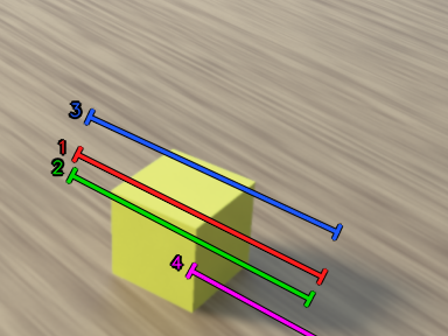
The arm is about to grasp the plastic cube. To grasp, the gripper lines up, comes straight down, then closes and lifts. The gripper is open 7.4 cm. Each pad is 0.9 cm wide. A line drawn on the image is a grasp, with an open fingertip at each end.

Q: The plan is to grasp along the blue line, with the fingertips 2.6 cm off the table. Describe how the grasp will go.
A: The fingers miss it, and close on air.
